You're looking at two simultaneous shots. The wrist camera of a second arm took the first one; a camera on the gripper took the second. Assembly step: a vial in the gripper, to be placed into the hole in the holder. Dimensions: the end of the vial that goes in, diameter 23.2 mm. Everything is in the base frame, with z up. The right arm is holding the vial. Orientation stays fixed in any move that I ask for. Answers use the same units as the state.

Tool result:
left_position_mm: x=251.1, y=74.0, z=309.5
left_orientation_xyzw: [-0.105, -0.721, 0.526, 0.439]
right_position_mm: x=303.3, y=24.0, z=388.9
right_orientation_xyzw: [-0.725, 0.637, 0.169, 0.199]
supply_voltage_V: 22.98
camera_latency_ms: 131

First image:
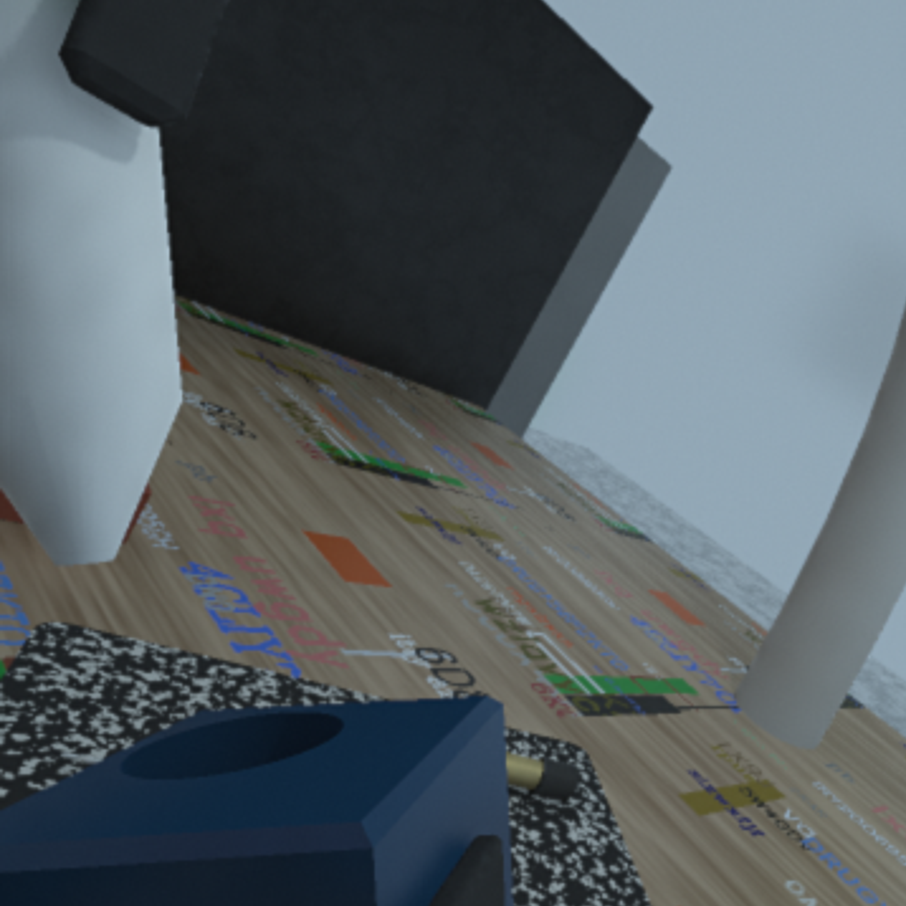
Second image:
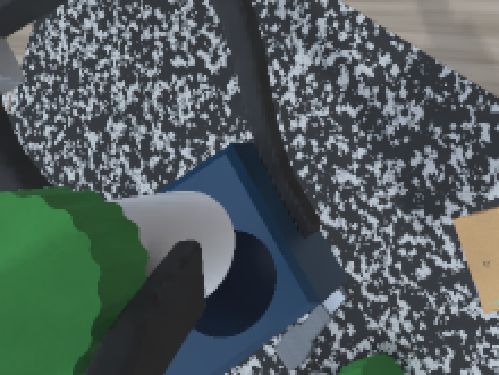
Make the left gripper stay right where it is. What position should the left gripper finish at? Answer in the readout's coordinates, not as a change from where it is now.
x=251.1, y=74.0, z=309.5

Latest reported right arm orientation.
[-0.725, 0.637, 0.169, 0.199]
